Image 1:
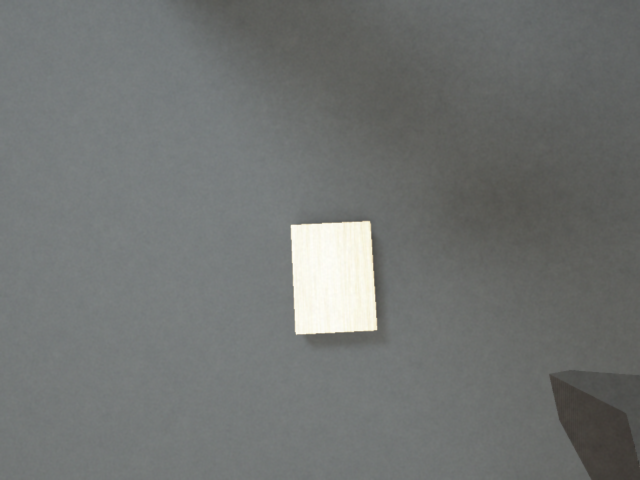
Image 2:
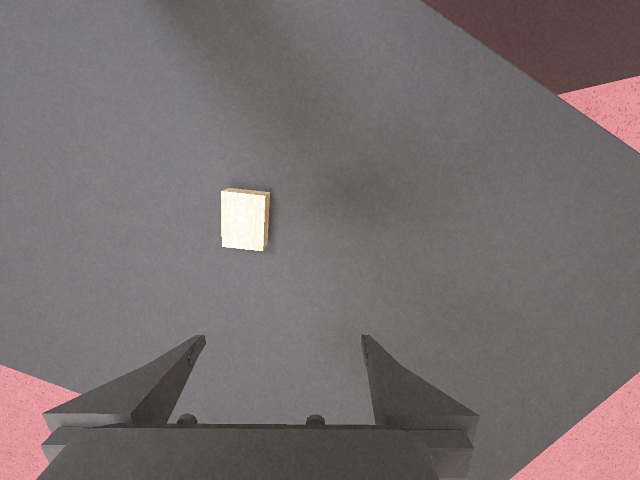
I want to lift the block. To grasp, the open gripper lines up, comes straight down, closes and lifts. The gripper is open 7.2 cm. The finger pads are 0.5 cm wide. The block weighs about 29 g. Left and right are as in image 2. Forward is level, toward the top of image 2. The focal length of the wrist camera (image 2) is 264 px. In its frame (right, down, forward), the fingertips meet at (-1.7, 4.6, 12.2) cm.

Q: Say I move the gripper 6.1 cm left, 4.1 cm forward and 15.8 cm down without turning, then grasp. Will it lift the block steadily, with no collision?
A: Yes.
